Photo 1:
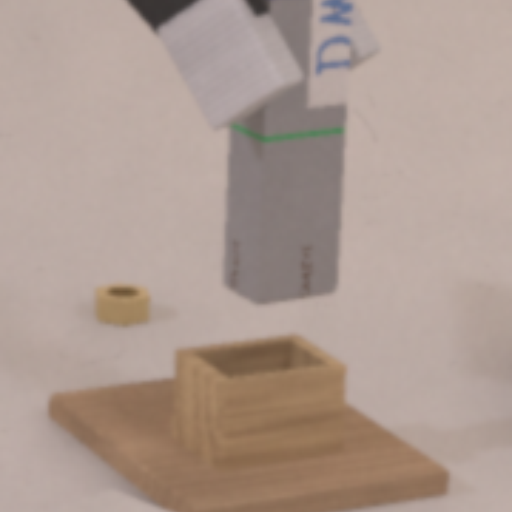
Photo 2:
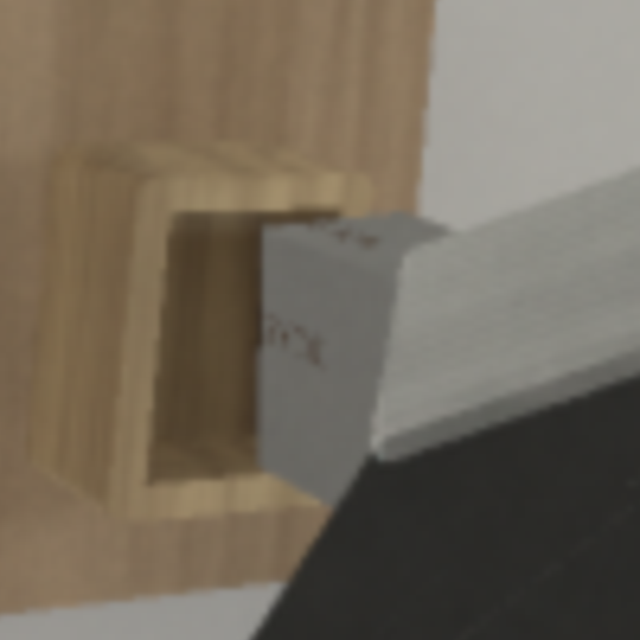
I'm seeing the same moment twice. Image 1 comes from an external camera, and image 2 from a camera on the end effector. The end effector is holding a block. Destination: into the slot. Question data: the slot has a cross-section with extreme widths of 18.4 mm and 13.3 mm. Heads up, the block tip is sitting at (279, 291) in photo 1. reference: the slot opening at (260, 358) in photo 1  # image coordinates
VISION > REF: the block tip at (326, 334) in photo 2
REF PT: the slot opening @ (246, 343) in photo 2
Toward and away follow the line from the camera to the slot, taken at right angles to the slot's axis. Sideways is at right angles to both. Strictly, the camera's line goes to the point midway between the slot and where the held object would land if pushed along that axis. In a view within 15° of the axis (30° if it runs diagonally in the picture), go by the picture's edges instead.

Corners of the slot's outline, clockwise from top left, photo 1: (192, 352), (291, 339), (329, 364), (228, 378)
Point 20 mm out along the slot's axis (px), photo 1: (265, 241)
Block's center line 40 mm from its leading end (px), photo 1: (291, 52)
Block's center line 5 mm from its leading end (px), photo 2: (363, 351)
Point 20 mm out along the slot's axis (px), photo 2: (388, 412)
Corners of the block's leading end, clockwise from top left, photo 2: (268, 236), (387, 222), (383, 429), (264, 450)
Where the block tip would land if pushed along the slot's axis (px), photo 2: (250, 300)
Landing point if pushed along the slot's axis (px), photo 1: (276, 356)

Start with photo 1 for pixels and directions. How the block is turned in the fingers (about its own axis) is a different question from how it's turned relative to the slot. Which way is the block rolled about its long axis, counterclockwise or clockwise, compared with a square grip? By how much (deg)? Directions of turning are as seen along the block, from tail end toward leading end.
Clockwise, 27°

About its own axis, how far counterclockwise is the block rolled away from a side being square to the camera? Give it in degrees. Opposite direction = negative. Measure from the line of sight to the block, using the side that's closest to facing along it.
+33

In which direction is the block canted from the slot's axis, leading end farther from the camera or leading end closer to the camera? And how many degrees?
0°

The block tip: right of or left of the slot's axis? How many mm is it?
Right, 2.6 mm

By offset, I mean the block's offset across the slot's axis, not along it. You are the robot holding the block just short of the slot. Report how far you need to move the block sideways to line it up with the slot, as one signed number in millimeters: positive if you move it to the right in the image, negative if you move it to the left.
-2.6 mm

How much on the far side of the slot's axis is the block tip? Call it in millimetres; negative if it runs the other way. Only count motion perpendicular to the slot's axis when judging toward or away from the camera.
+1.4

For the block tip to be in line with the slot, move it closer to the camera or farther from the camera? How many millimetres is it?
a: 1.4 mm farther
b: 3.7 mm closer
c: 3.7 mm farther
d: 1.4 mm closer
d
